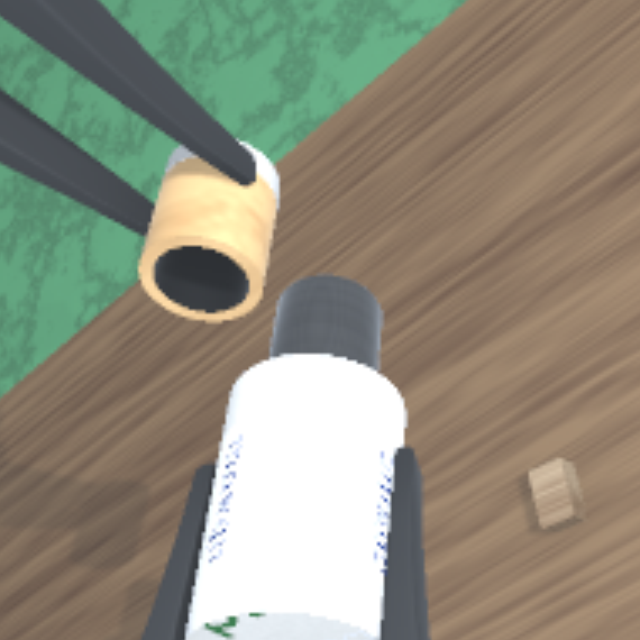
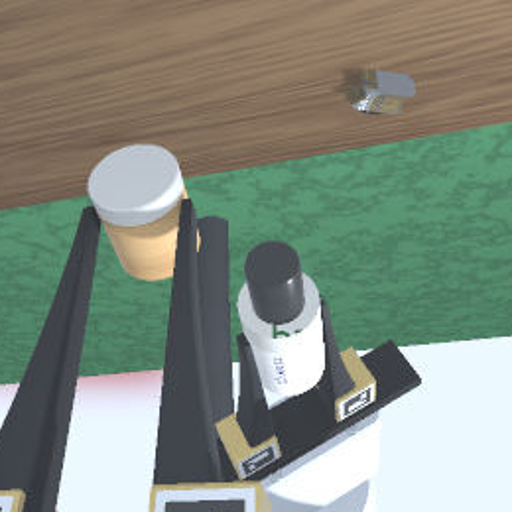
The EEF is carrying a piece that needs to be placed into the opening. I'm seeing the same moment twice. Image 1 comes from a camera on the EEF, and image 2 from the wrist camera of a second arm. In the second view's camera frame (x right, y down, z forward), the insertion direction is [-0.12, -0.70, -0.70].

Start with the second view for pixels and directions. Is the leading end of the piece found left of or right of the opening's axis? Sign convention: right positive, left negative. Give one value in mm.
26.5
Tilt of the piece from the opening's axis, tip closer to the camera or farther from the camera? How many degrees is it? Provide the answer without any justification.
0 degrees
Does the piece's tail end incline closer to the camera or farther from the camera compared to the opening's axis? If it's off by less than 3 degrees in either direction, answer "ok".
ok
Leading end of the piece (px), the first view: (330, 309)
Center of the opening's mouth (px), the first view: (201, 280)
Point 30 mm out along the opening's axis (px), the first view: (168, 425)
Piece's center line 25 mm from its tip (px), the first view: (314, 447)
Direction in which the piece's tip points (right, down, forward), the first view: [-0.02, -0.79, 0.62]
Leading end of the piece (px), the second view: (271, 262)
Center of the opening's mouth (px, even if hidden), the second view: (159, 245)
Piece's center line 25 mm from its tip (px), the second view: (280, 312)
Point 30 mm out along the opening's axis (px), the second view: (183, 310)
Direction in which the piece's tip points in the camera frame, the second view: [-0.12, -0.70, -0.70]
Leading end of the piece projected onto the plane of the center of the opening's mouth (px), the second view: (264, 222)
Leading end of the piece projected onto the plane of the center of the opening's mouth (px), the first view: (339, 230)
